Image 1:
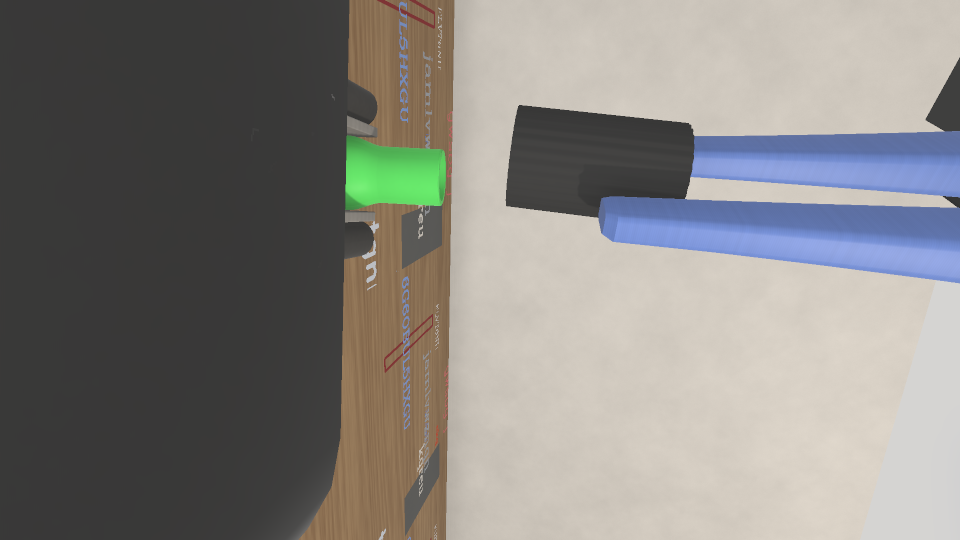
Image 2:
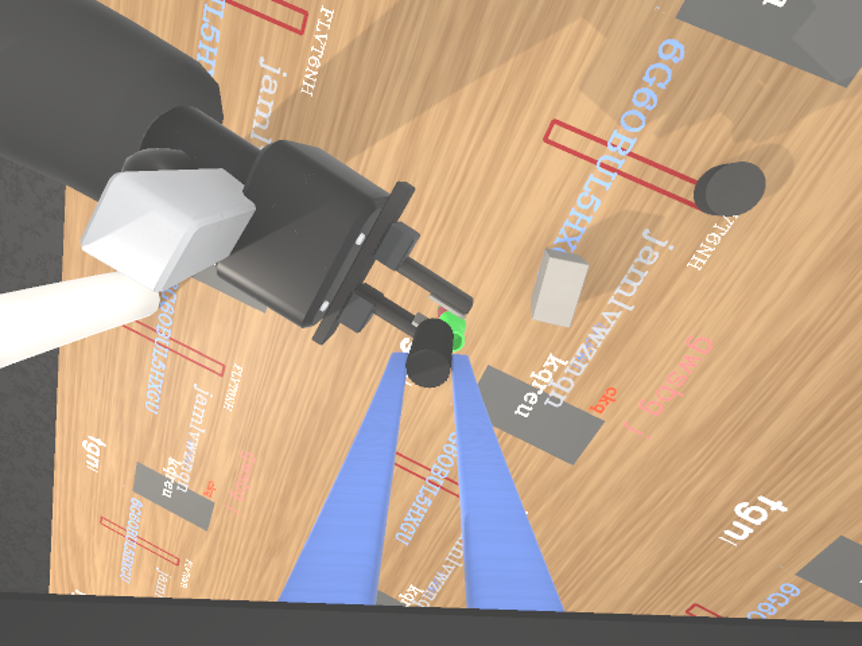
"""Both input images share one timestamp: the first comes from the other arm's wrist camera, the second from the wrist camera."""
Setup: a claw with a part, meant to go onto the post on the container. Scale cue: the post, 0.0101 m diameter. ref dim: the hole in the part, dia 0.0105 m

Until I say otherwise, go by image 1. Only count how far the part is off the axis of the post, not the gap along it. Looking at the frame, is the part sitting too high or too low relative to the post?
Too high
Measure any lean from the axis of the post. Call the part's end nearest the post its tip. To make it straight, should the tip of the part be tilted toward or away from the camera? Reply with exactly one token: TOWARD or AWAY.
TOWARD
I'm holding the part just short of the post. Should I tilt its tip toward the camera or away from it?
Toward the camera.
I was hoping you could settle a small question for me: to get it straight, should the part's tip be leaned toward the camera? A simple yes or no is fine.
Yes
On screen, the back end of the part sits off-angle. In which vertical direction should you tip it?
Up
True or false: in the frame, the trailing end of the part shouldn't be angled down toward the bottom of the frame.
True
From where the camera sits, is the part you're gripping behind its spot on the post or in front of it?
In front
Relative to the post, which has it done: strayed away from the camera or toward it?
toward
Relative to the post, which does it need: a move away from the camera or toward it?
away
